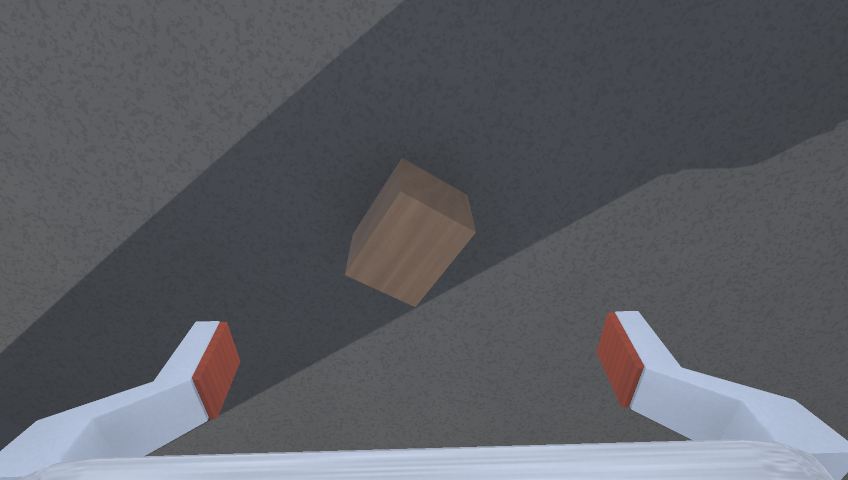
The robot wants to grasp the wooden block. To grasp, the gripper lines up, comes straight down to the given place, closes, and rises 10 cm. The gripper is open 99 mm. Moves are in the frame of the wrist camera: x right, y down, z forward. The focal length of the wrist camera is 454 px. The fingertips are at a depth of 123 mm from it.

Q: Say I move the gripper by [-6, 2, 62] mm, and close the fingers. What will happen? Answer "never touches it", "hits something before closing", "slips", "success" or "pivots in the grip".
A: never touches it
